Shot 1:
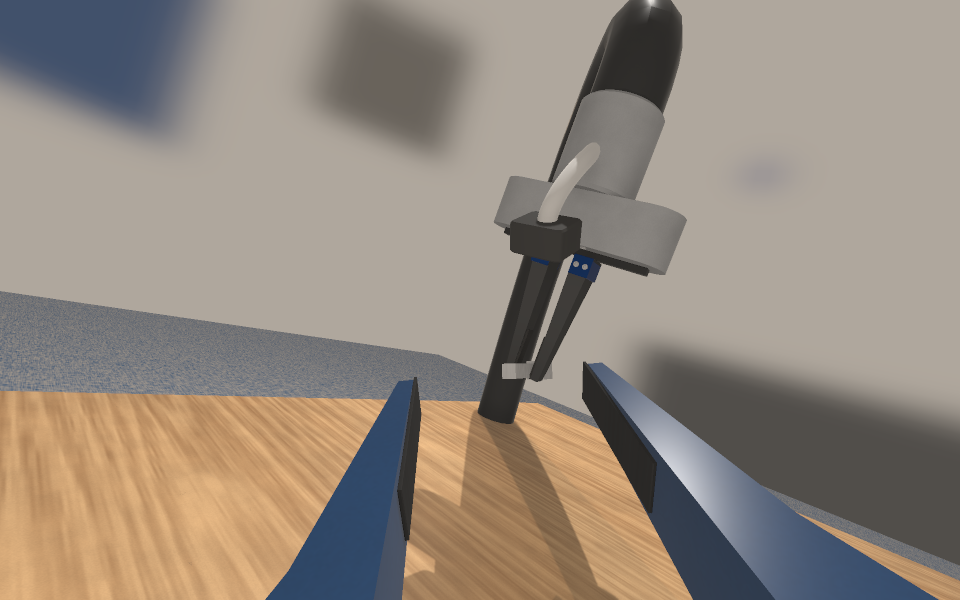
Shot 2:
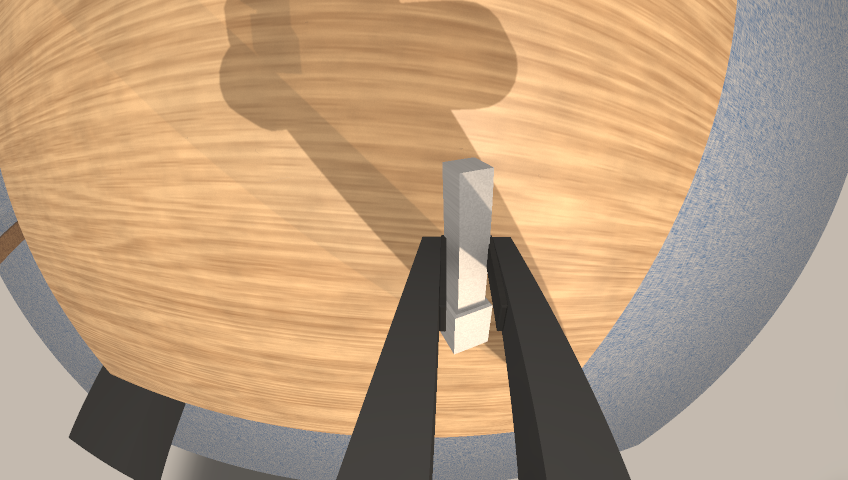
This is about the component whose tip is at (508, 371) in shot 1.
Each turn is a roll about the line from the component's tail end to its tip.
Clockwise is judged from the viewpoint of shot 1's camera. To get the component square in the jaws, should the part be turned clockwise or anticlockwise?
clockwise
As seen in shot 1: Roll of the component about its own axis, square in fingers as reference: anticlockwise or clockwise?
anticlockwise
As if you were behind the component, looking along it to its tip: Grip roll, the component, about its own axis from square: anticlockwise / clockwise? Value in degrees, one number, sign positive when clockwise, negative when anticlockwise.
25
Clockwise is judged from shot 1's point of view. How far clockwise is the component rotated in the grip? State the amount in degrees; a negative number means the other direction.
-25
